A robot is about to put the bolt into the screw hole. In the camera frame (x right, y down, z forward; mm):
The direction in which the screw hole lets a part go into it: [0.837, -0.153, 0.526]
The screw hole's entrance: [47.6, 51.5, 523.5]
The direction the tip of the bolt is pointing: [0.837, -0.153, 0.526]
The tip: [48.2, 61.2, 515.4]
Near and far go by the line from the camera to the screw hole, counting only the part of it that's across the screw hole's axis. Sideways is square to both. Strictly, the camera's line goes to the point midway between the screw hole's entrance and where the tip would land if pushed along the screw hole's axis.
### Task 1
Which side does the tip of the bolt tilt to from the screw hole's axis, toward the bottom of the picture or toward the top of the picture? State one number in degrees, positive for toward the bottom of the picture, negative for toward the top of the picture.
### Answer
0

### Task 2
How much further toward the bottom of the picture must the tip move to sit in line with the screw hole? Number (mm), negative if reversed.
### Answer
-10.4

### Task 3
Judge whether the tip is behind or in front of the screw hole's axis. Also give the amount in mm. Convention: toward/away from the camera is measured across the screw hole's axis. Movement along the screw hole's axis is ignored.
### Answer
4.9 mm in front
